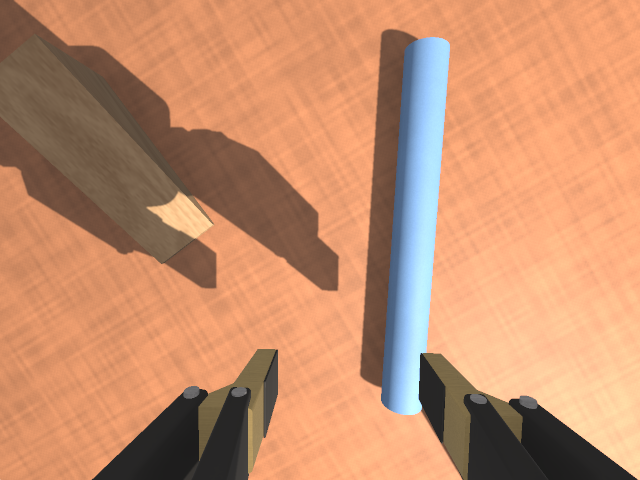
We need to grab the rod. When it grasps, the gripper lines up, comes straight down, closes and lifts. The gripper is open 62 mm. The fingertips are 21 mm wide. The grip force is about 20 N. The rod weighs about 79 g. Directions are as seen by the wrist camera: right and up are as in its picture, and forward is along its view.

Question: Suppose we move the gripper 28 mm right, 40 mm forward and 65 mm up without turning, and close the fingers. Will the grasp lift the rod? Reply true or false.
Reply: true

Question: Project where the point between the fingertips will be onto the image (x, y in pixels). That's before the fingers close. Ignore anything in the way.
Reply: [390, 229]

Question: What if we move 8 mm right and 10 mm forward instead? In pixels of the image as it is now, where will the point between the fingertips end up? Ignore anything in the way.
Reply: [362, 365]
